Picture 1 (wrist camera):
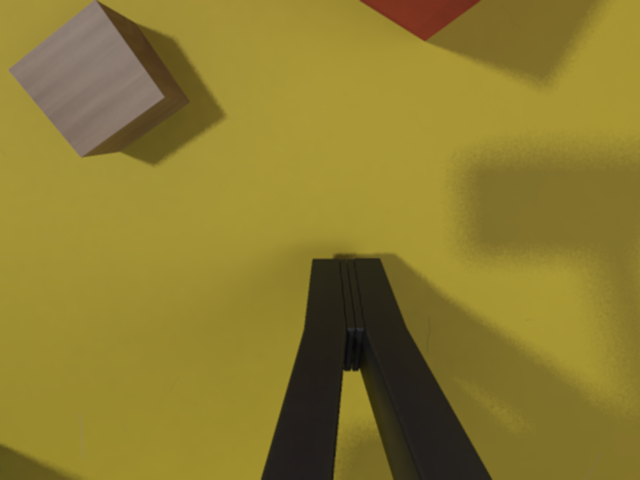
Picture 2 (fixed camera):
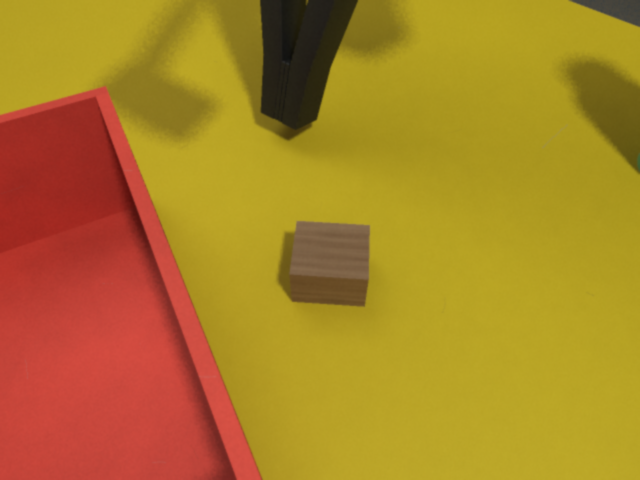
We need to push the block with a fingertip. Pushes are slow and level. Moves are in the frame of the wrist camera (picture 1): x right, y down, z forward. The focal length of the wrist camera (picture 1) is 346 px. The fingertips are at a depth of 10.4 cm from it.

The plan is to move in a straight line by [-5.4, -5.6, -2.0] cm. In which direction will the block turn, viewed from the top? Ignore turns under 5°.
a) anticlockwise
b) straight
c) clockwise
a

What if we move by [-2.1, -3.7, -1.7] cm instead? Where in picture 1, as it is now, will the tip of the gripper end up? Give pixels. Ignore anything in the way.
[265, 140]
